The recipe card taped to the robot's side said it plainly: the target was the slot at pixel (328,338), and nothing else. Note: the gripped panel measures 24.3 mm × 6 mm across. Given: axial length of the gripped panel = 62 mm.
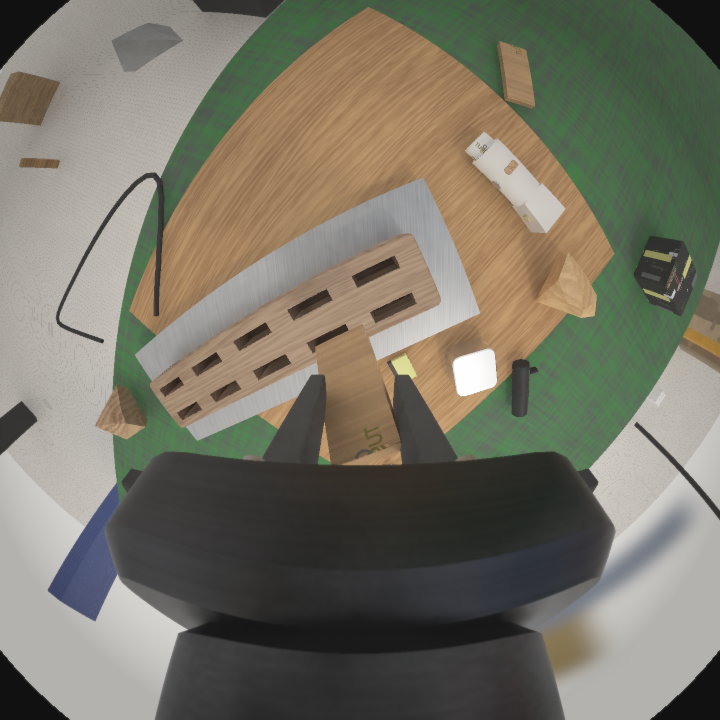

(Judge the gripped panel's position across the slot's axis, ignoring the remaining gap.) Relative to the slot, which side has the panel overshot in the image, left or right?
Right
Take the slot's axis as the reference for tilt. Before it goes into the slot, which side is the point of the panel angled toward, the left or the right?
It's angled toward the left.
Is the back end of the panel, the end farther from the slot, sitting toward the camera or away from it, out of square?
Away from it
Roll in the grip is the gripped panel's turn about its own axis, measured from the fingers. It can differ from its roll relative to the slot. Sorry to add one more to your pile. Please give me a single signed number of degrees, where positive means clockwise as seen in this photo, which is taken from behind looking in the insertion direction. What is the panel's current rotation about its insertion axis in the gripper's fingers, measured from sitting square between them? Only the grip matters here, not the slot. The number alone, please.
-24.5
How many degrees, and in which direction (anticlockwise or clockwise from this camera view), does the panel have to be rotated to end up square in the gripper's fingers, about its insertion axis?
24.5°, clockwise
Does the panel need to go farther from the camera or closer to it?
Farther from the camera, by 11.8 mm.
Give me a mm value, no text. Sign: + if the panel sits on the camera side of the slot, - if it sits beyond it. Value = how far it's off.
11.8
